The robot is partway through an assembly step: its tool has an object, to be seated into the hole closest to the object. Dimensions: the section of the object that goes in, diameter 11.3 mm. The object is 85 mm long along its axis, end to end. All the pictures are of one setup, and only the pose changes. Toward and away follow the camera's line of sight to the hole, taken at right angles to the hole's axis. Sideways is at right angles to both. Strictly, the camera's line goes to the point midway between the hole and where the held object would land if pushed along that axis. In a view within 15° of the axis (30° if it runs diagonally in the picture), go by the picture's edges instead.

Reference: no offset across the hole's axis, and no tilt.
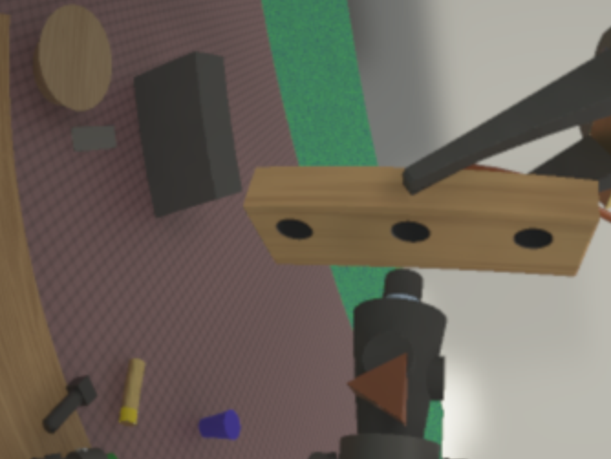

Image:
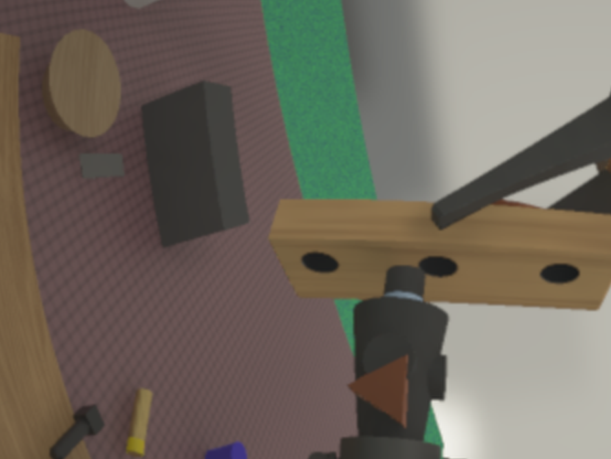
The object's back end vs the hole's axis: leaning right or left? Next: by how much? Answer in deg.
0°
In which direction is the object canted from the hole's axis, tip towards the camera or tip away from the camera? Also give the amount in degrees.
towards, 7°
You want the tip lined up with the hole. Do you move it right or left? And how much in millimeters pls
right, 9 mm
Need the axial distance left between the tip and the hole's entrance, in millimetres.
7 mm

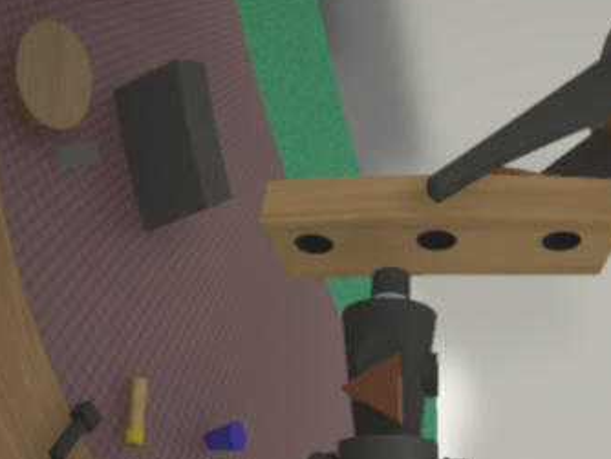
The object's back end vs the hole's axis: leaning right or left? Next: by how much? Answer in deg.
0°
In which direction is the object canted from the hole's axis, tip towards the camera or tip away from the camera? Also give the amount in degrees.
0°
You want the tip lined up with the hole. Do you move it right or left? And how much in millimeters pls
right, 12 mm
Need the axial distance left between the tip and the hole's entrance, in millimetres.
11 mm
